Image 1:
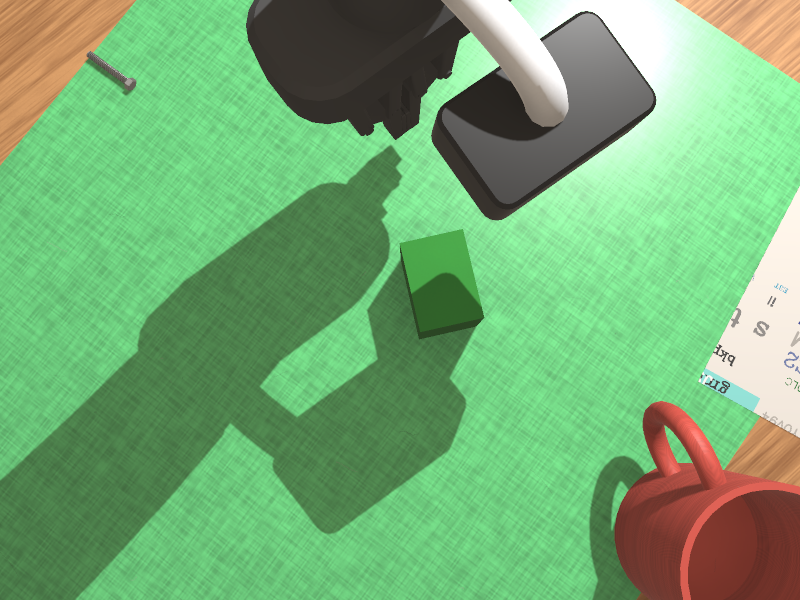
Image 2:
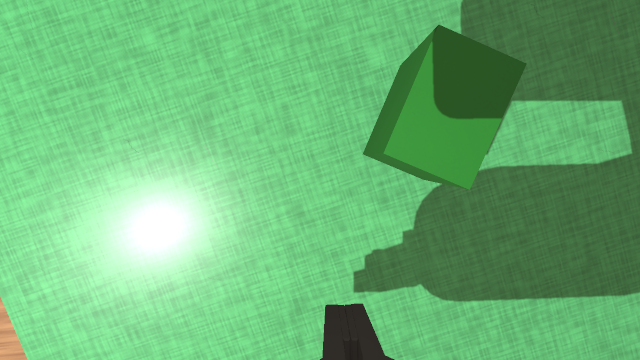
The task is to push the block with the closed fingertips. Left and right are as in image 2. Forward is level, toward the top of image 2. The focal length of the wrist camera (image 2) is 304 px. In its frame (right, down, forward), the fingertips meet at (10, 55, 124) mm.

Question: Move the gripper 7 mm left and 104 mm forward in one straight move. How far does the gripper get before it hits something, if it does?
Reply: All the way

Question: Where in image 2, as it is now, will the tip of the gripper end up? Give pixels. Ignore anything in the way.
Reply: (327, 52)

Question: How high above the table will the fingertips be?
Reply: 23 mm
